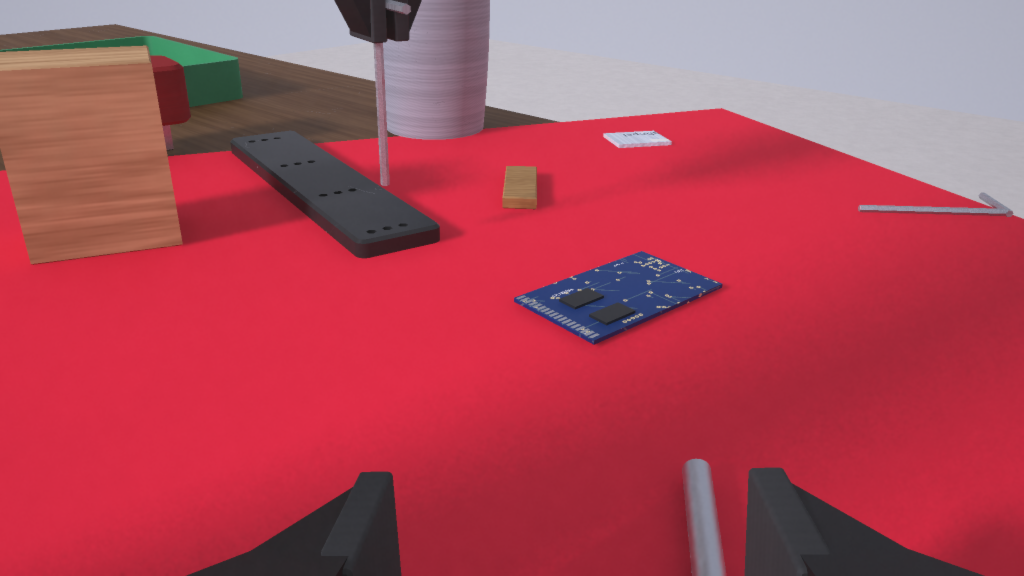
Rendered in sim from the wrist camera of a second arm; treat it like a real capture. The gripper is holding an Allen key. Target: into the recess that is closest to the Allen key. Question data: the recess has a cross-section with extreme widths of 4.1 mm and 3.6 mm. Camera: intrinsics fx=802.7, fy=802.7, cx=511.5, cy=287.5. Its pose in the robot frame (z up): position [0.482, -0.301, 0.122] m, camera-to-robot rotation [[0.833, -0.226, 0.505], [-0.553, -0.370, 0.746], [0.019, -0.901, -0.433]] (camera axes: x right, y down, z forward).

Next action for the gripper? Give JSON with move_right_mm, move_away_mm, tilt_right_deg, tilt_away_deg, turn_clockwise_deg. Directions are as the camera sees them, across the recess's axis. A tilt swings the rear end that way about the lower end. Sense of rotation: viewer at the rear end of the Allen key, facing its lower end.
{"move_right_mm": 0.0, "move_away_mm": -0.1, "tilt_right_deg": 0, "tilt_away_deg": 0, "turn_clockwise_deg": 0}

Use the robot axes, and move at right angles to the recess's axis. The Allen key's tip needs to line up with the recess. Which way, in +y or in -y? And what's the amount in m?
0.000 m

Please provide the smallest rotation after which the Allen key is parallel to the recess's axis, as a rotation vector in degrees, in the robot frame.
[0, 0, 0]

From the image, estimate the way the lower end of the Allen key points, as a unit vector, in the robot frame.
[0.00, 0.00, -1.00]

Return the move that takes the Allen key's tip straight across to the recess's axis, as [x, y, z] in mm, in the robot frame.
[-0.1, -0.1, 0.0]
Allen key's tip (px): (385, 185)
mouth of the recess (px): (387, 228)
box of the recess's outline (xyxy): [382, 226, 392, 229]
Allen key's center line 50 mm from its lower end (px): (378, 48)
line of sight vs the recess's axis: 69°
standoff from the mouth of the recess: 0.017 m
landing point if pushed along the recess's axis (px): (387, 228)
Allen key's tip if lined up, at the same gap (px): (385, 185)
